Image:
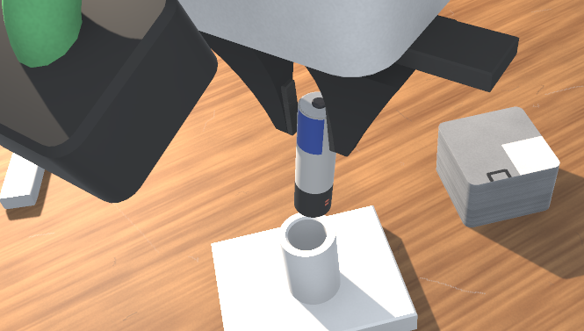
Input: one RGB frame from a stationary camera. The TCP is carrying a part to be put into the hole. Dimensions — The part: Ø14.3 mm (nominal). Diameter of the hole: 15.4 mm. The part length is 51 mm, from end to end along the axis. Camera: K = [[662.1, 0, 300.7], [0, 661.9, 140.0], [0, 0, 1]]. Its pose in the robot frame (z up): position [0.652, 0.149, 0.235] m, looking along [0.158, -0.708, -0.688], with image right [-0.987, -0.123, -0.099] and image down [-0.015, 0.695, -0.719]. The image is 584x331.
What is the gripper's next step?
Tilt the part's top 8° to the left, pivoting on its tip. Move the part 0.37 cm to the left and 0.47 cm toward the viewer. Then push it straight in.
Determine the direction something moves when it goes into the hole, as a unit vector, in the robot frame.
[0.00, 0.00, -1.00]
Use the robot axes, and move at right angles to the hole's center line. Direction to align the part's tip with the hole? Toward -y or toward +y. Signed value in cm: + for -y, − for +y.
-0.54
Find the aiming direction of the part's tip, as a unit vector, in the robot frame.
[0.13, 0.02, -0.99]
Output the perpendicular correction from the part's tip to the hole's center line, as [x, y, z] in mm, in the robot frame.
[2.6, 5.4, 0.0]
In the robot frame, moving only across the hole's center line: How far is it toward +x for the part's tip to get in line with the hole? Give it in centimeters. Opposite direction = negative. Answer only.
0.26
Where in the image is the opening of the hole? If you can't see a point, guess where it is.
[307, 233]
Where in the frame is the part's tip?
[312, 203]
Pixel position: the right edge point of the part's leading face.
[330, 202]
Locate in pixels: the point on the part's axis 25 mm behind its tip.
[315, 157]
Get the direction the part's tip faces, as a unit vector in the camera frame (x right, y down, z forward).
[-0.03, 0.73, 0.69]
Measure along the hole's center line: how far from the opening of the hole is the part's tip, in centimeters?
1.14 cm
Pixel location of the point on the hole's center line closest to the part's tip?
[304, 214]
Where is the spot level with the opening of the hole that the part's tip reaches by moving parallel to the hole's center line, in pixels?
[315, 222]
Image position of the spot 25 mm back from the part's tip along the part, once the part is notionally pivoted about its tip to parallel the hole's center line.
[306, 158]
